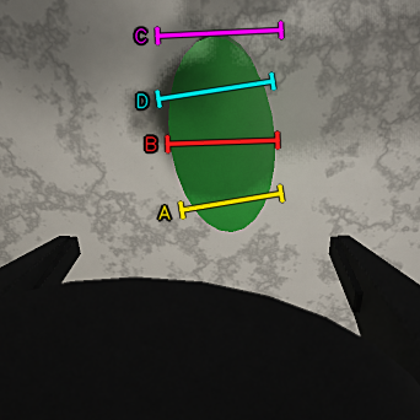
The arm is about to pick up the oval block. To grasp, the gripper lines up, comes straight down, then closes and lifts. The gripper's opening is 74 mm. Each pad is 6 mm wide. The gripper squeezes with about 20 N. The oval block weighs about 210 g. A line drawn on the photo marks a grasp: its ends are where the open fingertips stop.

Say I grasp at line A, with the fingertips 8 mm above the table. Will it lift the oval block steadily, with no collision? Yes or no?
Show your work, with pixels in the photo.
Open fingertips: (181, 210) and (281, 193)
Way in: clear.
The fingers overlap it by 34 mm from their tips.
They meet a corner or a slope.
That's too steep for friction to hold.
Answer: No
